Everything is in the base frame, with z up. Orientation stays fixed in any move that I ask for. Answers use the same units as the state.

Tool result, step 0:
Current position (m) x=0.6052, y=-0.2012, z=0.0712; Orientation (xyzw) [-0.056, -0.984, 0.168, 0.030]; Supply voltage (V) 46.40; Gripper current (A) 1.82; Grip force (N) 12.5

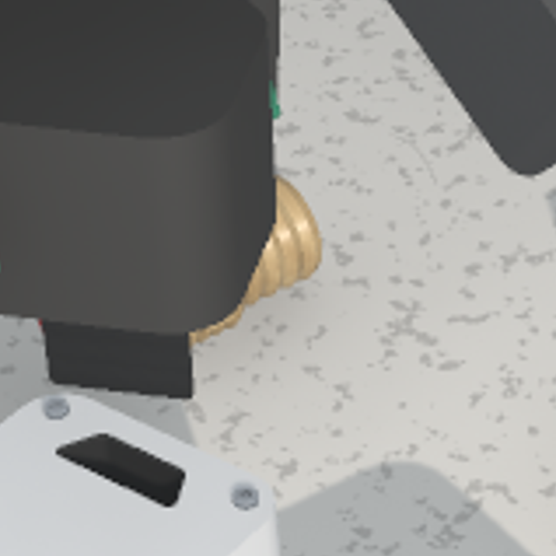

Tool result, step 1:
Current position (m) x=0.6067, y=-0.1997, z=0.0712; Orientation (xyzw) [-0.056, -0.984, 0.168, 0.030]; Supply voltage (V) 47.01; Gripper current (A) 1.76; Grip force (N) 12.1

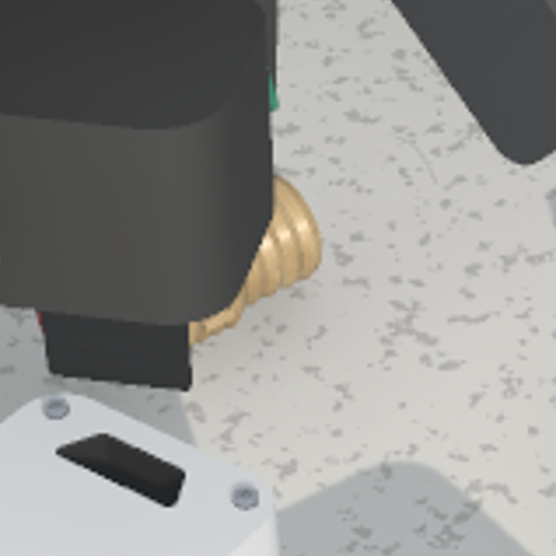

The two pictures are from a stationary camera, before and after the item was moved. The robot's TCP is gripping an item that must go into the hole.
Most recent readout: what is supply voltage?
47.01 V

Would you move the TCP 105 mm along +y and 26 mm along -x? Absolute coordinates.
x=0.5807, y=-0.0947, z=0.0712
